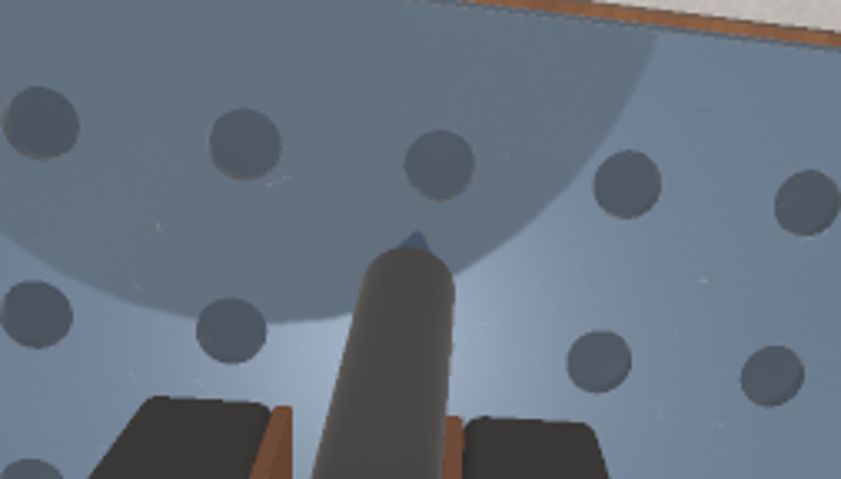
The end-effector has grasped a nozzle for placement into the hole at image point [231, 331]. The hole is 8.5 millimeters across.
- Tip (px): (417, 237)
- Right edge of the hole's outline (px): (266, 334)
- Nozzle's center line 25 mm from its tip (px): (402, 326)
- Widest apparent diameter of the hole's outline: 71 px
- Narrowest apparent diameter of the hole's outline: 66 px
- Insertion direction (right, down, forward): [-0.10, -0.28, 0.96]
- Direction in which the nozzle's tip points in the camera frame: [0.01, -0.38, 0.93]
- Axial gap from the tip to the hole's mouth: 0.0029 m
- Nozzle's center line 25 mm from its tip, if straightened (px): (429, 301)
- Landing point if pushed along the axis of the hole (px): (415, 231)

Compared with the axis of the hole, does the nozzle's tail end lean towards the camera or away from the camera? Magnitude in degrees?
Away, 7 deg

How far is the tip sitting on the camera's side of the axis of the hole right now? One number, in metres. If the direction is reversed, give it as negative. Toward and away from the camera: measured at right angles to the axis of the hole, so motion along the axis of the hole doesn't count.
0.0146

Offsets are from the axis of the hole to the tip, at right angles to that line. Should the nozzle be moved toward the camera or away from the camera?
away from the camera

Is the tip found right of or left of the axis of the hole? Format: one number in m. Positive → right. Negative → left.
0.0209

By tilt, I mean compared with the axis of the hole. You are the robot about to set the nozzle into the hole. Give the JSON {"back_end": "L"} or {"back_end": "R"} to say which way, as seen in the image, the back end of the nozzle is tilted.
{"back_end": "L"}
